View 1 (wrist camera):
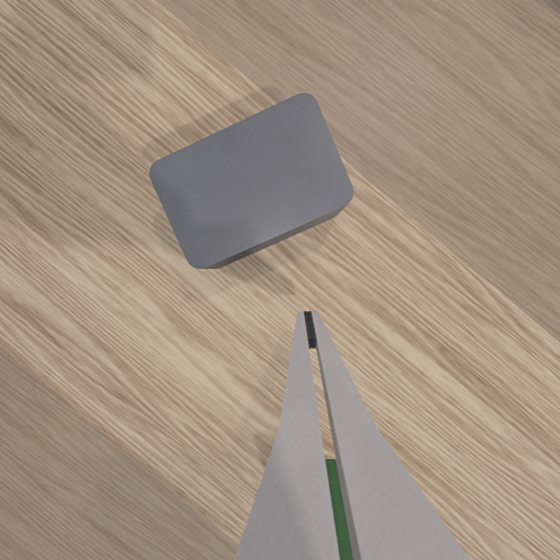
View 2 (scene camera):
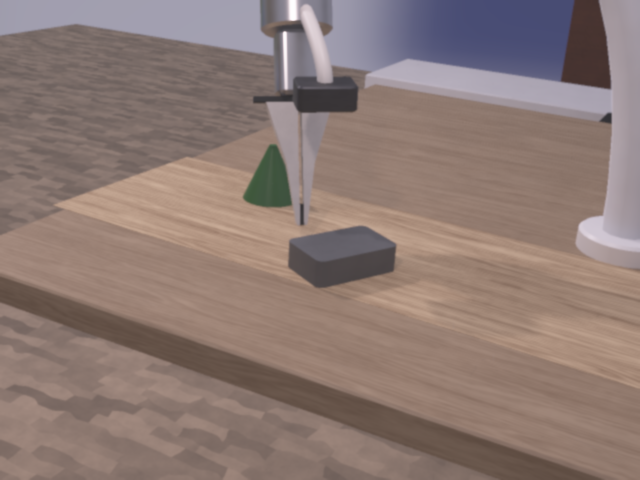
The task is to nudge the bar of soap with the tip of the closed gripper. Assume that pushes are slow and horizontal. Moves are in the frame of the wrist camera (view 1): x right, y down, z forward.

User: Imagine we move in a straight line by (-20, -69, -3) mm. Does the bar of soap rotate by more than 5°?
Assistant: Yes.

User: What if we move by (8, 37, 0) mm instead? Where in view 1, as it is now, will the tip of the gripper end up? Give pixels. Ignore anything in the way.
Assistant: (322, 386)

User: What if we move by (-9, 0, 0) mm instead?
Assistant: (290, 316)

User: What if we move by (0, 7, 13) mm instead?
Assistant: (304, 324)
